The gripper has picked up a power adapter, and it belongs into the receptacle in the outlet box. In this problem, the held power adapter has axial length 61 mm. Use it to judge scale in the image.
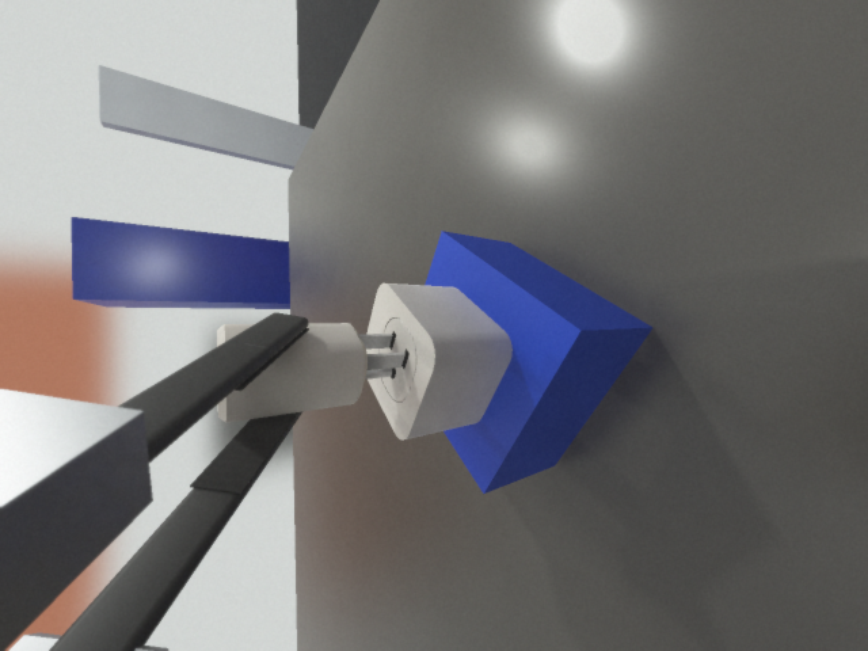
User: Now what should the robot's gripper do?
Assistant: It's lined up and straight, so guide it straight in.
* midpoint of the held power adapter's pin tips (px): (393, 359)
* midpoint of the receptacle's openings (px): (395, 359)
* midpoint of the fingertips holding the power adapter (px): (288, 365)
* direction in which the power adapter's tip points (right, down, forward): [0.83, -0.01, 0.55]
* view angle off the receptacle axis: 63°
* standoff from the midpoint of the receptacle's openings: 0.9 mm
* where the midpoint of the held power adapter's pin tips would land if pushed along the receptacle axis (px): (395, 359)
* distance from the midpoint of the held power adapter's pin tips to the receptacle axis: 0.1 mm
